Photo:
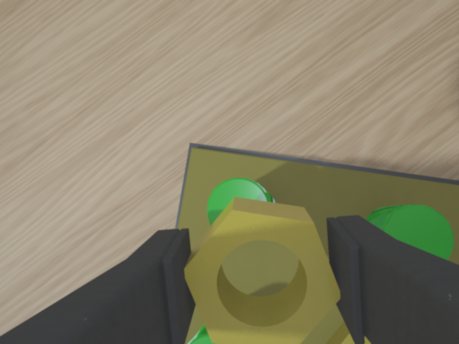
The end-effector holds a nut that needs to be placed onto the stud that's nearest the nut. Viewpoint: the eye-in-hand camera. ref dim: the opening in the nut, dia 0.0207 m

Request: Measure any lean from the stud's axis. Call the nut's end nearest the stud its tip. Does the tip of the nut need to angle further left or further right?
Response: Further right

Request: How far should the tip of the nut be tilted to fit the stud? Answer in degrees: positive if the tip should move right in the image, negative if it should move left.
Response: +6°

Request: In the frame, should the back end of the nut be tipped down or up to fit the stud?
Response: up

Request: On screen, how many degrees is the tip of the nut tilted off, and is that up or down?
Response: 13°, up

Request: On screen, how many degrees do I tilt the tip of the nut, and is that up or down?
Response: 13°, down

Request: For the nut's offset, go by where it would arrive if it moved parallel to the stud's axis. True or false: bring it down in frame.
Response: False

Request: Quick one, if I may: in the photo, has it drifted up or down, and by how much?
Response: Down, 13.7 mm

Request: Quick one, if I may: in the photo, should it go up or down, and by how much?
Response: Up, 13.7 mm

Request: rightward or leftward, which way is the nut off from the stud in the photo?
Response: rightward

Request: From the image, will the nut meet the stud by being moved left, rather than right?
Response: Yes
